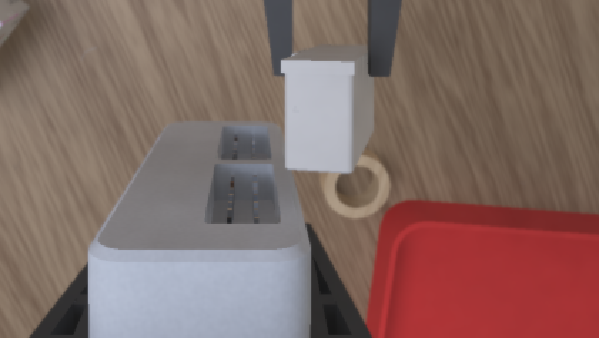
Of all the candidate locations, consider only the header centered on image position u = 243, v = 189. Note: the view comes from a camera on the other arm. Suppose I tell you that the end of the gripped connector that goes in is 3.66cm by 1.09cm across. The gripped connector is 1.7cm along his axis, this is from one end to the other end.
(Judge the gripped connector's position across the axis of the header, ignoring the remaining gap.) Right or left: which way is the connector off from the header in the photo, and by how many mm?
Right, 16 mm
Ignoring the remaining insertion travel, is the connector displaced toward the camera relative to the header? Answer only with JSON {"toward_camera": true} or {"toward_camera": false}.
{"toward_camera": false}
